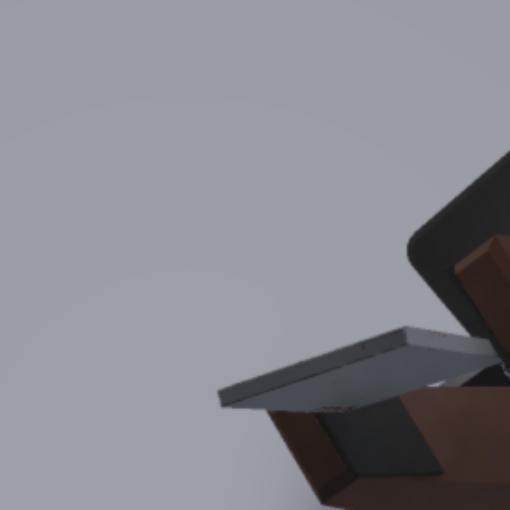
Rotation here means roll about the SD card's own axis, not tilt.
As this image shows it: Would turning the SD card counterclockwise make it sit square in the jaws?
Yes
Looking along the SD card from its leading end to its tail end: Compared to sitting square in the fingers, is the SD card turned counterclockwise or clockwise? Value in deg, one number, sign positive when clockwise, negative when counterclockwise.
18
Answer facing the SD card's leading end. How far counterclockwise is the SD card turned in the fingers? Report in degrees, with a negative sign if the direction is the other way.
-18
